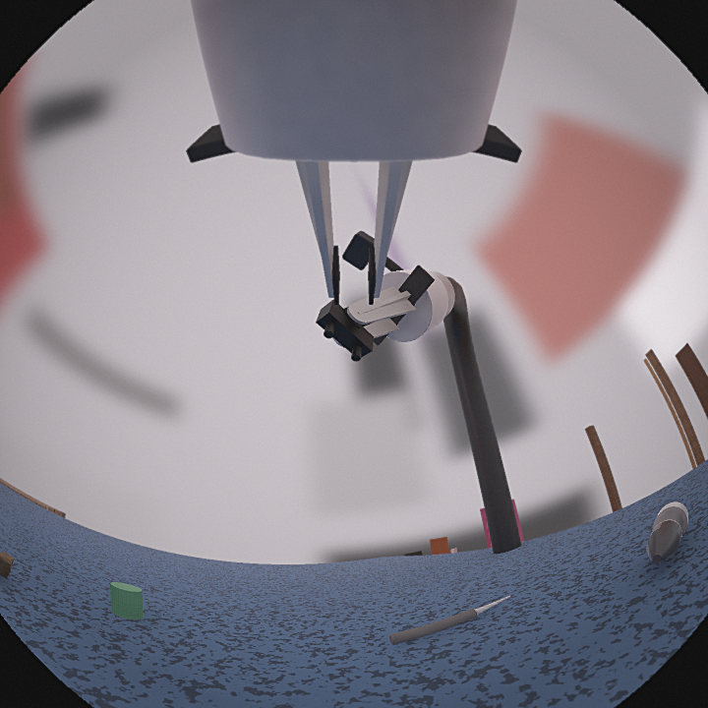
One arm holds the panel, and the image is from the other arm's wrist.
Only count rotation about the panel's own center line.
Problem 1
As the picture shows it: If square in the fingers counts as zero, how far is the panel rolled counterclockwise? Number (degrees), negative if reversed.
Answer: -18

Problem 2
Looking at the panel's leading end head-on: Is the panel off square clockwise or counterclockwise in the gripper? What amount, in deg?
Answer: Clockwise, 18 degrees
